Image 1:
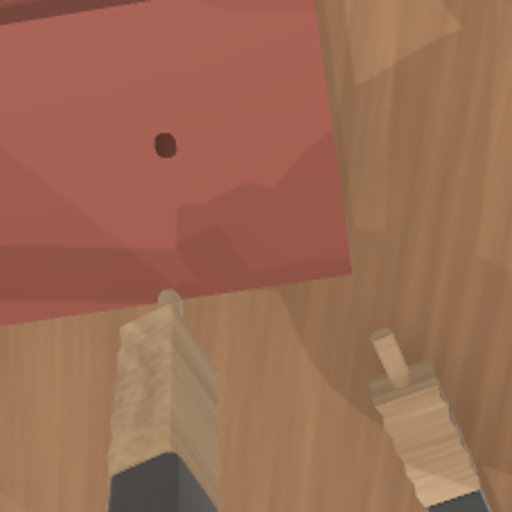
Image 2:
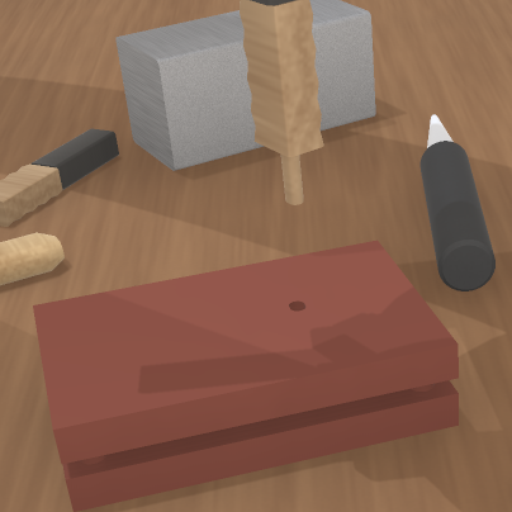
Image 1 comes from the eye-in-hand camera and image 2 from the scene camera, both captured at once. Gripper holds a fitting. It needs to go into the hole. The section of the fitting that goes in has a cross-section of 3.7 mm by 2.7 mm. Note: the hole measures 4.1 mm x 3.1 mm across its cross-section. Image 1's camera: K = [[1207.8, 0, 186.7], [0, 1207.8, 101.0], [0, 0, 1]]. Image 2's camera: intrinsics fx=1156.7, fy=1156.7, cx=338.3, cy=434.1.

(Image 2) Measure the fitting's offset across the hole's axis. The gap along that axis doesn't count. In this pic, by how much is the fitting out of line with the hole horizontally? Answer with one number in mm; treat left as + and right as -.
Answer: -1 mm
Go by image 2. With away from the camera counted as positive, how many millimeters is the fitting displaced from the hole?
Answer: -9 mm
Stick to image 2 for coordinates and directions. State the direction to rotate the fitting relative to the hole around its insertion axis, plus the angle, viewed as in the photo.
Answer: clockwise, 19°
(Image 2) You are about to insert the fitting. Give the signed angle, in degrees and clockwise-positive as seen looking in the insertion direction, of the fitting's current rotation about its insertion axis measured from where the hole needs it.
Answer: -19°
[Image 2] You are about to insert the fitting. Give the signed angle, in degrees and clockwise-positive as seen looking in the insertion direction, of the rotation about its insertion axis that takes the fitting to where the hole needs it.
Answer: +19°
